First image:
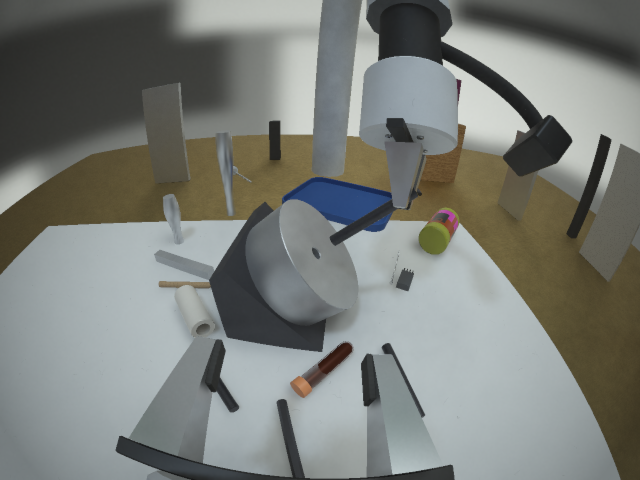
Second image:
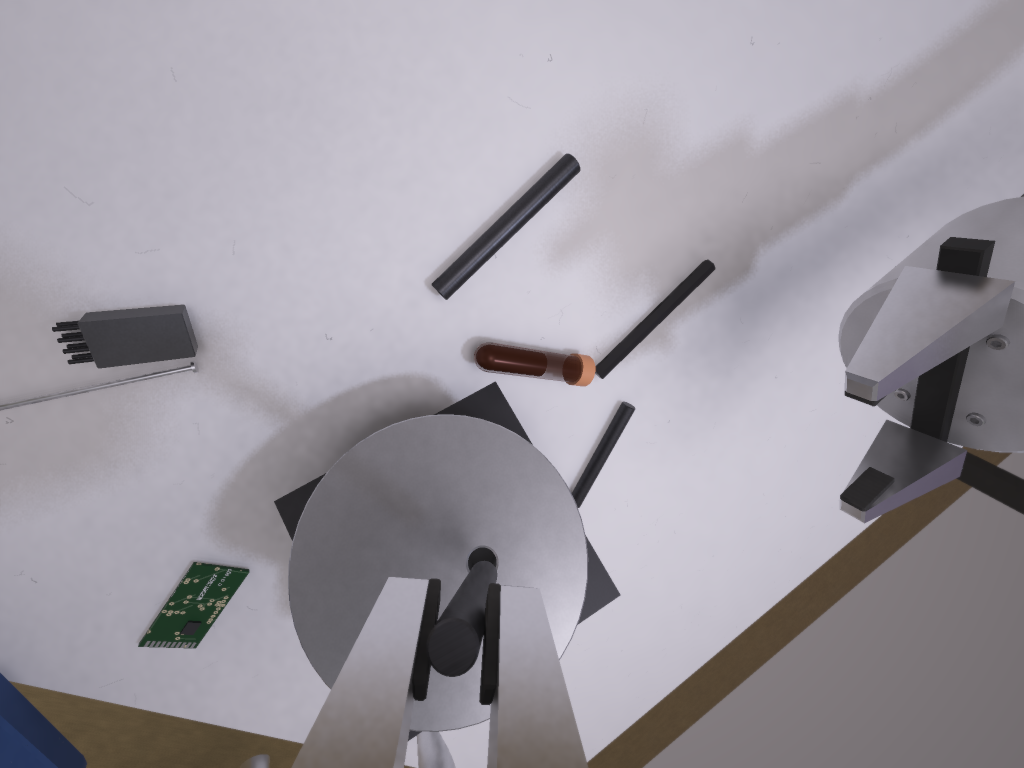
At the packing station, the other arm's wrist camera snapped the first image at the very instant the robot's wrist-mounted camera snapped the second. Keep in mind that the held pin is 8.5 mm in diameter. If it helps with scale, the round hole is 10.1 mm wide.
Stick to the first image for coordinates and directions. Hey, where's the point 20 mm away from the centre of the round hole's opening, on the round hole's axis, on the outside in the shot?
[336, 240]
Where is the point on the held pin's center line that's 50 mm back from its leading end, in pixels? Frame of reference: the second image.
[467, 613]
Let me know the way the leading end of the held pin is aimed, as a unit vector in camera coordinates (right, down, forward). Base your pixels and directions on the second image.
[0.01, 0.25, 0.97]
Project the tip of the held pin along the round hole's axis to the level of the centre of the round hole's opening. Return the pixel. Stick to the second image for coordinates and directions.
[482, 567]
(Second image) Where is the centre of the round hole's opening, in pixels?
[482, 562]
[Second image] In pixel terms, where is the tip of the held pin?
[483, 575]
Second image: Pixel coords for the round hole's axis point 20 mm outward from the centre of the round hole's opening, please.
[483, 571]
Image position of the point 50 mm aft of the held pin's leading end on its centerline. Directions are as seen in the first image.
[389, 207]
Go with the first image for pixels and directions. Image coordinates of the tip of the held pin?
[332, 241]
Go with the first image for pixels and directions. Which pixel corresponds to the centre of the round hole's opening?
[316, 253]
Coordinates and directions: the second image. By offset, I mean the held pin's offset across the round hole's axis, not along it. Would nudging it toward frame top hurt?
No
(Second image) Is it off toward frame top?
No
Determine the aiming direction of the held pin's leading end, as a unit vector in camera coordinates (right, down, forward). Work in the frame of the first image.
[-0.81, 0.49, 0.33]
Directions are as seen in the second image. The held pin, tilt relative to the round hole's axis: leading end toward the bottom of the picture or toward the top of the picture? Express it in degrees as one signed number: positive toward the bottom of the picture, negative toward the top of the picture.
0
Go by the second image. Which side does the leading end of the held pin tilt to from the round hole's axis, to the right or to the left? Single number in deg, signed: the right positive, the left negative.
5
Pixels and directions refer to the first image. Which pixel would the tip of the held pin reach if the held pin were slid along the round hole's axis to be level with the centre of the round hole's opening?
[315, 251]
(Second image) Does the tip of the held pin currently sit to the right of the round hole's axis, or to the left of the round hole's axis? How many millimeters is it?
0 mm
